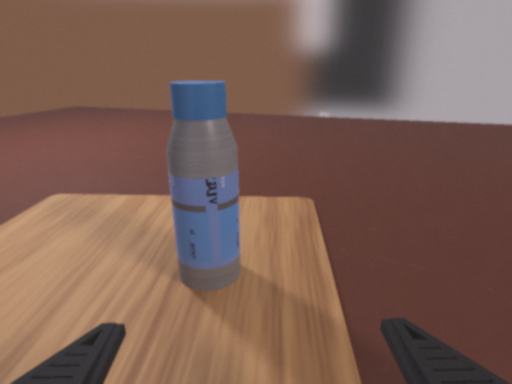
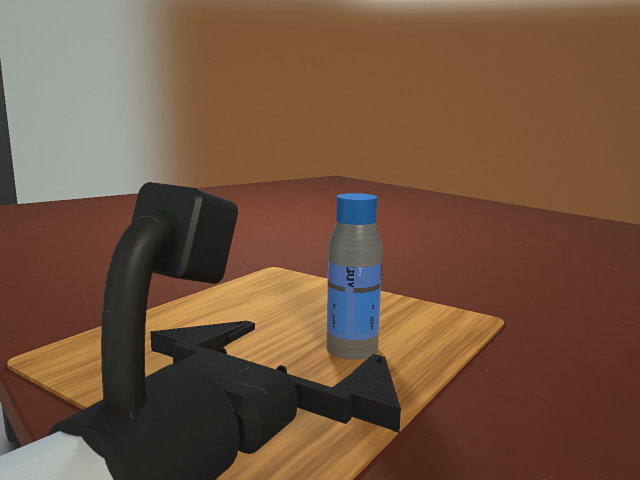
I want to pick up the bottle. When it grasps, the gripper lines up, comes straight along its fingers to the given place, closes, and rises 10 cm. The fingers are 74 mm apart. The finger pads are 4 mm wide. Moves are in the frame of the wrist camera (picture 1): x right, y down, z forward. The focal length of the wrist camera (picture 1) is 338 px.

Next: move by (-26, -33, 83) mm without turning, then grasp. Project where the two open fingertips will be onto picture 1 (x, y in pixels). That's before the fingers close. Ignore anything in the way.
(136, 204) and (274, 202)

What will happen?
A finger catches its edge, and pushes it aside.
